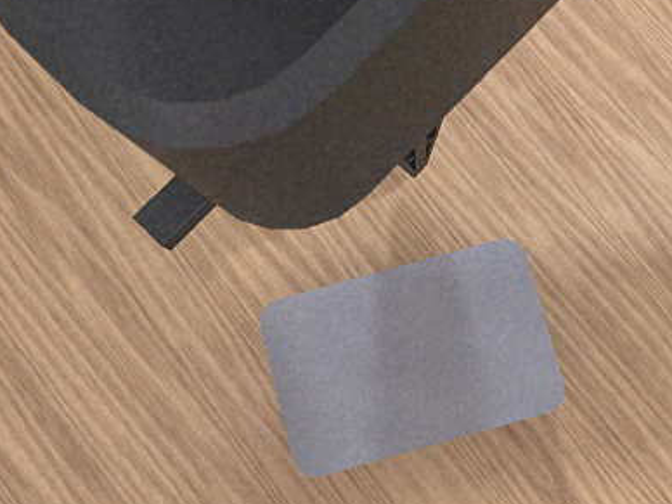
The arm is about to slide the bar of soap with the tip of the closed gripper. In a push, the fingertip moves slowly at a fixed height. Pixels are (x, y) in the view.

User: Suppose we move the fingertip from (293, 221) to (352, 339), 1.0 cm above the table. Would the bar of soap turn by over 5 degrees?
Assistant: Yes.
